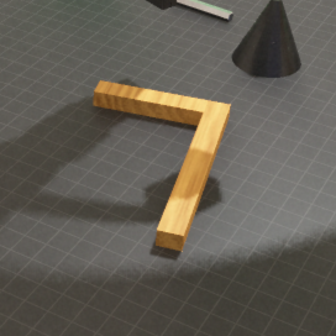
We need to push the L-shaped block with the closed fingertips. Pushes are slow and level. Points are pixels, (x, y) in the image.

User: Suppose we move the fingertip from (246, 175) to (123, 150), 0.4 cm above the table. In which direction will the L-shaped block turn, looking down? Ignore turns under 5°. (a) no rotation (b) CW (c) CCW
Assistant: b
